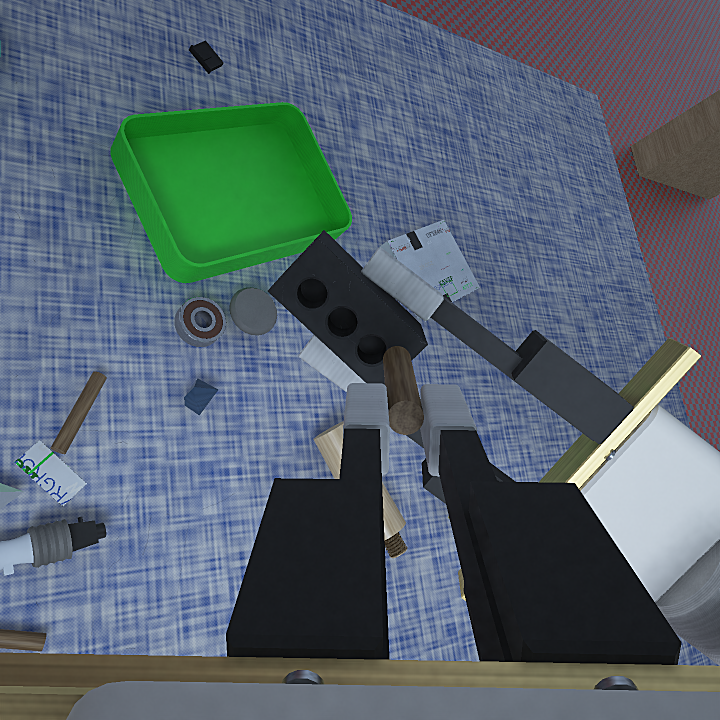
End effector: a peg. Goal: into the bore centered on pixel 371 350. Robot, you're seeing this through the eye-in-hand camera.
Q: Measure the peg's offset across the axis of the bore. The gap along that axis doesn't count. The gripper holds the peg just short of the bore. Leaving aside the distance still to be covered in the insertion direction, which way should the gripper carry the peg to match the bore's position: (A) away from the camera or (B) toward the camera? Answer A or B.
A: B
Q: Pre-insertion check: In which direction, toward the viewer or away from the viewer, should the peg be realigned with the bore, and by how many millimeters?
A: Toward the viewer, 3 mm
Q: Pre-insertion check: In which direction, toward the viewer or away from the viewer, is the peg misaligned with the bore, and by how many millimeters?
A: Away from the viewer, 3 mm
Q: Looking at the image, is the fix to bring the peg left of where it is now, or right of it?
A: The fix is to bring it left.
